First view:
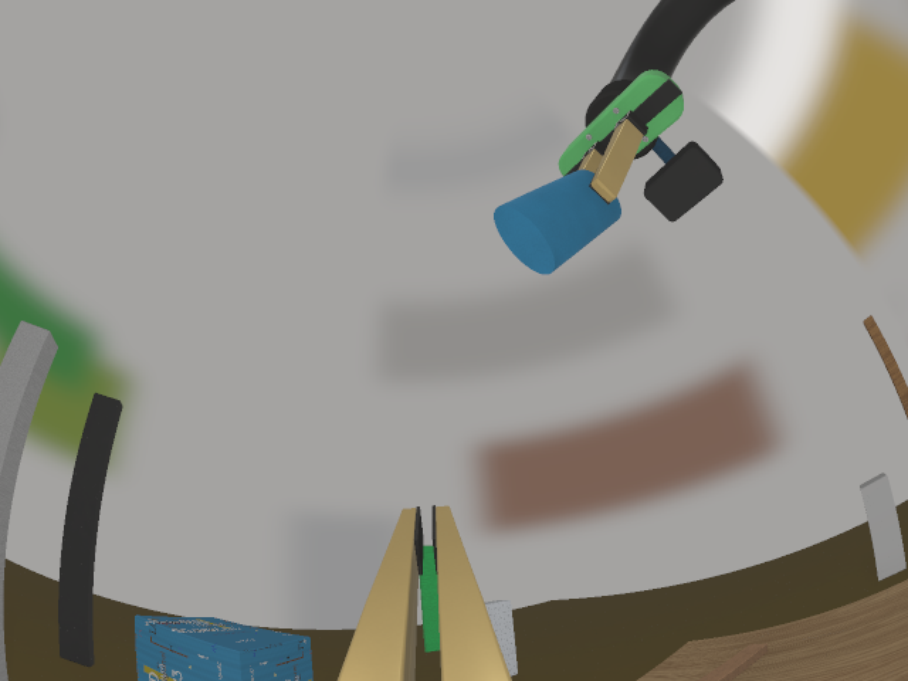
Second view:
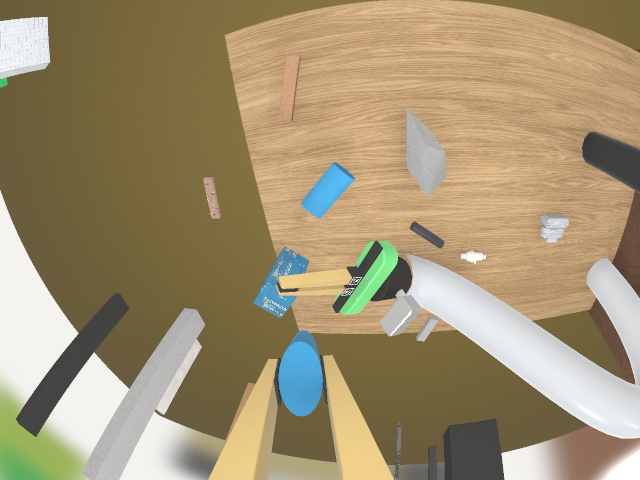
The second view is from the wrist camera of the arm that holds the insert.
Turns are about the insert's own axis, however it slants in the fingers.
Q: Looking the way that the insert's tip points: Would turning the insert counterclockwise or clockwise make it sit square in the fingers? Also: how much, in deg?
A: counterclockwise, 4 deg
